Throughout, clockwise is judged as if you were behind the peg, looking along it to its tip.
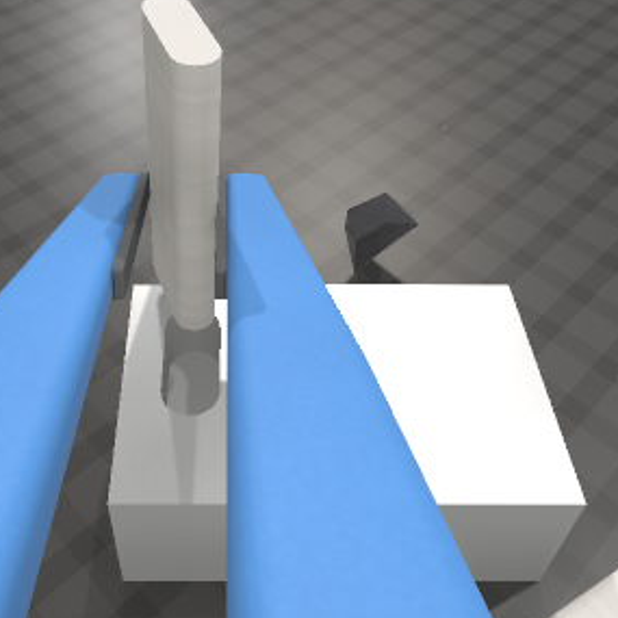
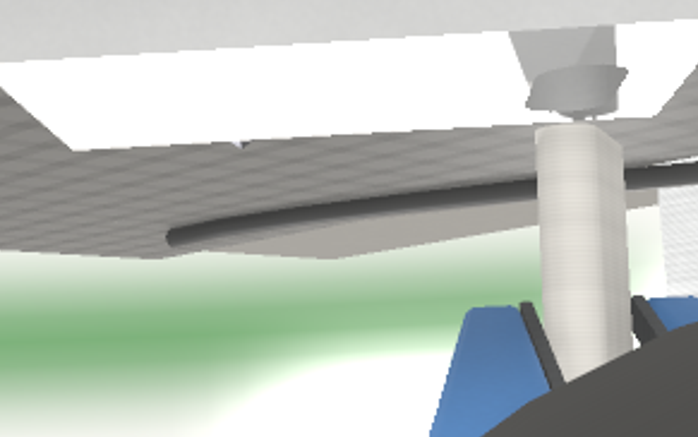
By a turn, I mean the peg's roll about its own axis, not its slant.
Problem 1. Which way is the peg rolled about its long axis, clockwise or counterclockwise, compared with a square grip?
counterclockwise
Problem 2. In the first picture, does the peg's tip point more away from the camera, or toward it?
away
